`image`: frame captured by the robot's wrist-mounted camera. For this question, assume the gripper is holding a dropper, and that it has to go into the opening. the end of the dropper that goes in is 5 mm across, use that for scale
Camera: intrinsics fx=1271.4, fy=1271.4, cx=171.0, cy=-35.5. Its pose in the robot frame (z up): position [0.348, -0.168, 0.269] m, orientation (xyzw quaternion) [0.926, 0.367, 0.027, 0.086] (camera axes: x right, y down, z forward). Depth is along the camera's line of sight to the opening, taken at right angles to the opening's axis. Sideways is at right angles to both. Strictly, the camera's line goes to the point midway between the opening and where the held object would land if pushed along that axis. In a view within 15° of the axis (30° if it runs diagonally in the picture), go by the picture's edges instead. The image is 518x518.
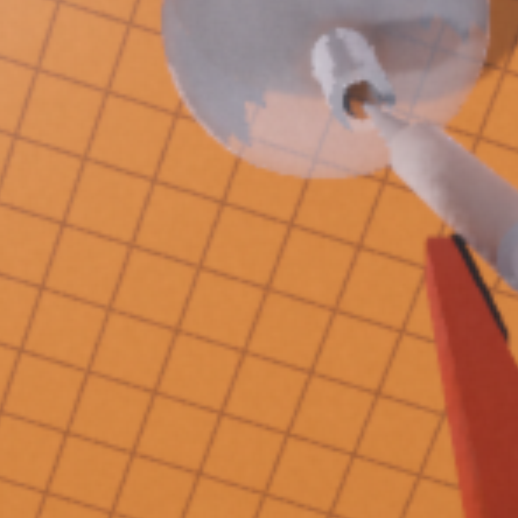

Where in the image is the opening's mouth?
(362, 100)

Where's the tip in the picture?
(366, 106)

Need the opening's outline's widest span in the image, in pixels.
41 px

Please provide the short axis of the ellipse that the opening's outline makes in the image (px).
38 px

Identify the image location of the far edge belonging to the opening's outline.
(370, 118)

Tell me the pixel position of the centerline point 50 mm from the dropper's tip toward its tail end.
(501, 224)

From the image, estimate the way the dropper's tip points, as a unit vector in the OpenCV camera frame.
[-0.11, -0.12, 0.99]

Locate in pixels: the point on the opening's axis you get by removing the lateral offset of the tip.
(365, 107)

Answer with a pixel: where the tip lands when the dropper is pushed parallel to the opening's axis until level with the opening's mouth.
(363, 99)

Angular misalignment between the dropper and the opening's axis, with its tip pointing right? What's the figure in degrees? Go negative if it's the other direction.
-8

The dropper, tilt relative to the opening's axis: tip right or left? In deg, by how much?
Left, 8°

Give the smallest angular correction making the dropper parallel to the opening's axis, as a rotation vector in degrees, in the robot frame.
[7, -3, 0]

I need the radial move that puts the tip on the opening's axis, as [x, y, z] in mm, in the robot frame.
[0.0, -0.2, 0.0]

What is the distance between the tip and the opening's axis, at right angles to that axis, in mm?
0.2 mm
